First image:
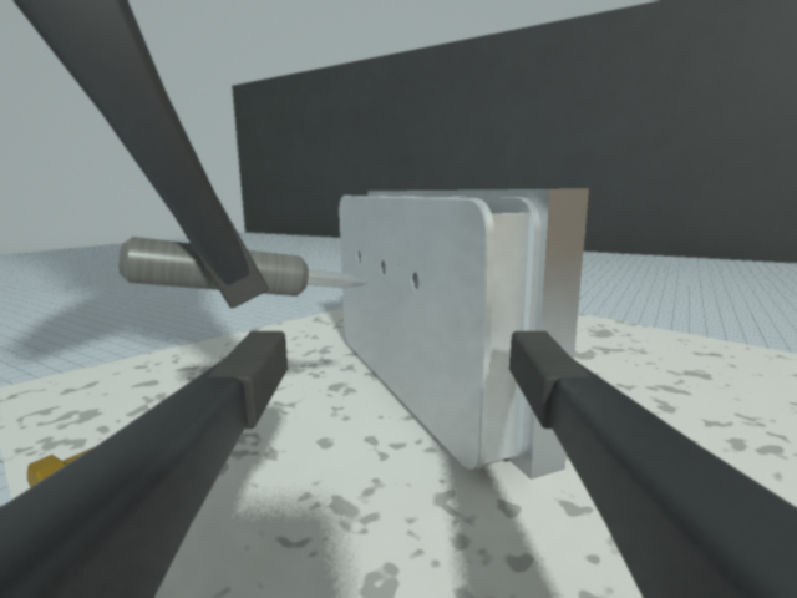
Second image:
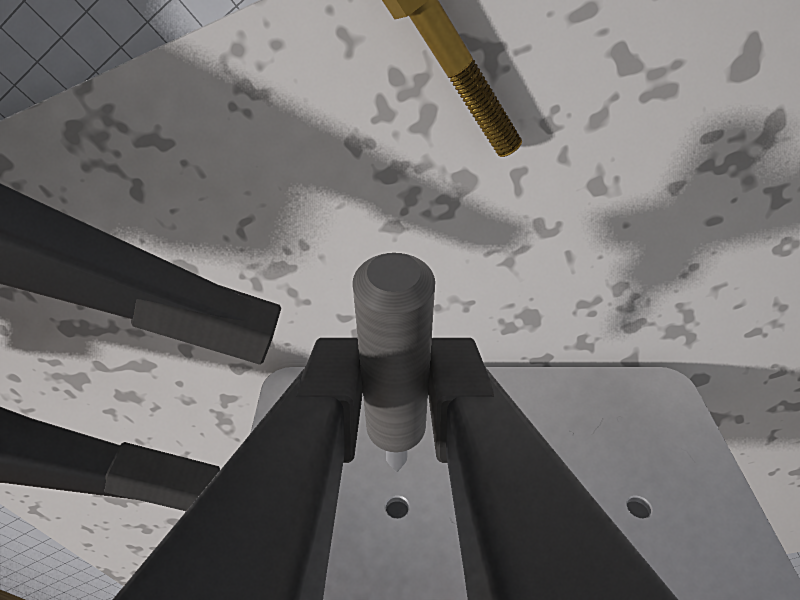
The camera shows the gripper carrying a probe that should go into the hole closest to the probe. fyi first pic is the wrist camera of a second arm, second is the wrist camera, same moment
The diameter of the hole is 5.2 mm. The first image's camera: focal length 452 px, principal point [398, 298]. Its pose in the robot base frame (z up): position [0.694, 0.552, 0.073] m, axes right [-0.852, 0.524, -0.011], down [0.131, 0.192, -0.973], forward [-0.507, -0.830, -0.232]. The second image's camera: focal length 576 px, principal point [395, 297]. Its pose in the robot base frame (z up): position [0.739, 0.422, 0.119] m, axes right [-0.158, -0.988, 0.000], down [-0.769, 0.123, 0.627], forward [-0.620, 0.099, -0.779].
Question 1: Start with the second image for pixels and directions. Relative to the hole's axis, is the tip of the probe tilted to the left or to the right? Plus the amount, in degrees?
Right, 0.4°
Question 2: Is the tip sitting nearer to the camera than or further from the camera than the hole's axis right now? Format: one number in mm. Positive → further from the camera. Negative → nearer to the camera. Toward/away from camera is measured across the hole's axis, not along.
-0.6
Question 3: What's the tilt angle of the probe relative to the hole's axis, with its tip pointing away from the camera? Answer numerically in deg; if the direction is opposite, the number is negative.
10.5
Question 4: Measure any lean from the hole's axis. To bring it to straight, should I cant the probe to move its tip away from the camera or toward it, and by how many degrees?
Tip toward the camera, 10.5°
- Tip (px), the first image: [368, 283]
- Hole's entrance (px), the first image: [414, 280]
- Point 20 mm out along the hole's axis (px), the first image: [350, 286]
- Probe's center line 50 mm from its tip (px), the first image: [175, 264]
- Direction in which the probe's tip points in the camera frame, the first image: [0.91, 0.08, 0.41]
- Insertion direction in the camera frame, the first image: [0.92, -0.10, 0.37]
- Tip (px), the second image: [396, 470]
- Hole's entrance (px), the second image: [397, 506]
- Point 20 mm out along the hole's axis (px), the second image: [397, 453]
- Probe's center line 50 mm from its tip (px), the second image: [394, 325]
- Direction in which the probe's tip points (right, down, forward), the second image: [0.01, 0.65, 0.76]
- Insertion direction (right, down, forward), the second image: [0.00, 0.78, 0.63]
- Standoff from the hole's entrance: 14.9 mm
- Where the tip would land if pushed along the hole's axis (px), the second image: [396, 509]
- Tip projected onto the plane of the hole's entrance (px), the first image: [415, 278]
